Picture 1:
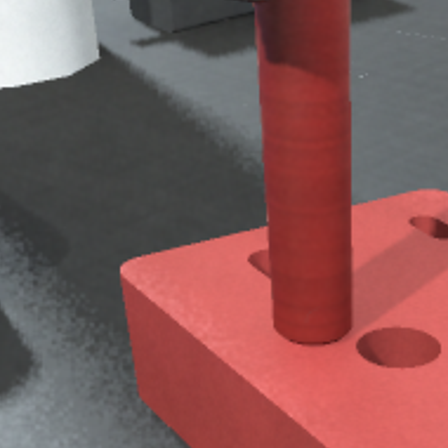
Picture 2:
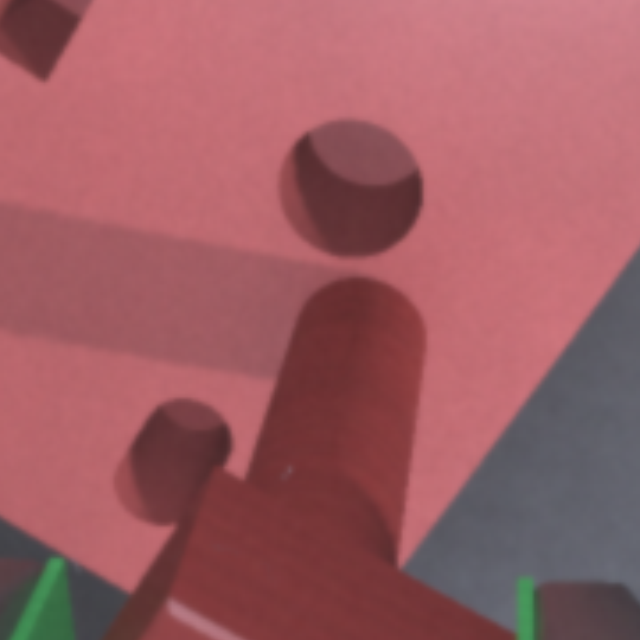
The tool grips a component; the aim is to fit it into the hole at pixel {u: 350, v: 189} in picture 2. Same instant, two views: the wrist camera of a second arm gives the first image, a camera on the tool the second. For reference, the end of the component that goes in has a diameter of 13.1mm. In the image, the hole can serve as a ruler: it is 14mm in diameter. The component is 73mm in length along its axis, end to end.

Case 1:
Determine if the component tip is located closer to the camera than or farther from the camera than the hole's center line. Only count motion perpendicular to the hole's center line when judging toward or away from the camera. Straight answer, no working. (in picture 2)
Farther
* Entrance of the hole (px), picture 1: (398, 347)
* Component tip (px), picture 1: (313, 329)
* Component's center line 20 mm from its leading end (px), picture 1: (309, 210)
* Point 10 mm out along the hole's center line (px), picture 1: (400, 289)
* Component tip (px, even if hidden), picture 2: (361, 335)
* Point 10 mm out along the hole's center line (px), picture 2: (339, 225)
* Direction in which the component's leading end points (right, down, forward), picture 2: [-0.02, -0.29, 0.96]
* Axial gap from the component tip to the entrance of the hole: 0.0 cm
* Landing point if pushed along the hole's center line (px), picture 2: (361, 334)
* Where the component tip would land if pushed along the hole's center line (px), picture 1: (313, 330)
